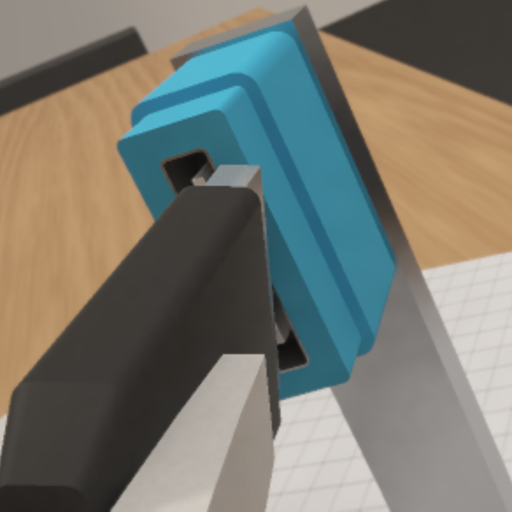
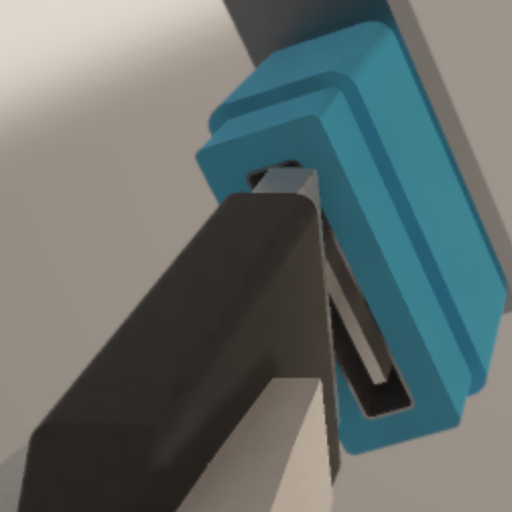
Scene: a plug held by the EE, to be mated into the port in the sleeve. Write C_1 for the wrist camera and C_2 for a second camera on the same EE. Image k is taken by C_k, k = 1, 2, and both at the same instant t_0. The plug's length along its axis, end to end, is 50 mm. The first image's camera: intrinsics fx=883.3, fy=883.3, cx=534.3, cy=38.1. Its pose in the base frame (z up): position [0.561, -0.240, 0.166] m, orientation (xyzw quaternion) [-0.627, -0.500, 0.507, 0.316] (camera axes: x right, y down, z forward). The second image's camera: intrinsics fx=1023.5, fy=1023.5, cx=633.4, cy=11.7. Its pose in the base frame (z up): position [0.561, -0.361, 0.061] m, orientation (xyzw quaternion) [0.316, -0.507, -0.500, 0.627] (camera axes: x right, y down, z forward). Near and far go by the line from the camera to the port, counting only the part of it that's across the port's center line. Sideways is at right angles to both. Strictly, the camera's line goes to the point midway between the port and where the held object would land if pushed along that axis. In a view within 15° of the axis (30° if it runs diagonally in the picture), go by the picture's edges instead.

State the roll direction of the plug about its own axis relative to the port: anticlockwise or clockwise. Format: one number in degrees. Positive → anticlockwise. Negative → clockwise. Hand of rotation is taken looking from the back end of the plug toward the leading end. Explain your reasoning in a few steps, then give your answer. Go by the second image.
Across its leading end, its midline runs from (284, 299) to (329, 299)
Matched to the port, that would run from (286, 305) to (327, 293)
So it's rolled about 19° clockwise
Answer: -19
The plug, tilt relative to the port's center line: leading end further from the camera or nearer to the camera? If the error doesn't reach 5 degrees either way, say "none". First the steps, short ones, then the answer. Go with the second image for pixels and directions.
If it were straight, the plug would be seen about 38° from end-on
It's seen about 38° from end-on
Its back end leans 38 - 38 = 0°
Answer: none
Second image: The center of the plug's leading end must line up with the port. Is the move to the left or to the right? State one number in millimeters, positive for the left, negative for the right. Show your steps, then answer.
Leading end at (307, 299), port at (333, 295)
Gap along the axis ≈ 2.0 mm
Pushed straight in, it lands at (312, 290)
Its miss has a component of 21.2 px to the left
Scale that way ≈ 8.39 px/mm
Offset = 21.2 / 8.39 = 2.5 mm
Answer: -2.5
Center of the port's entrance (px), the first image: (238, 266)
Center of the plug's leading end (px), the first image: (252, 279)
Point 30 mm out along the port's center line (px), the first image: (144, 422)
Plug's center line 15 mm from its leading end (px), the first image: (212, 349)
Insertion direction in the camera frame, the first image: [0.01, -0.31, 0.95]
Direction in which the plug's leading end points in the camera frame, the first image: [0.01, -0.31, 0.95]
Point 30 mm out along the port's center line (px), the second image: (238, 479)
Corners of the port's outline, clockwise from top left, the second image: (247, 176), (295, 161), (413, 405), (368, 417)
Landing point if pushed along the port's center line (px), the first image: (256, 271)
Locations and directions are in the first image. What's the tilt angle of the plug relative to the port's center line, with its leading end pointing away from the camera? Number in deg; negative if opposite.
0
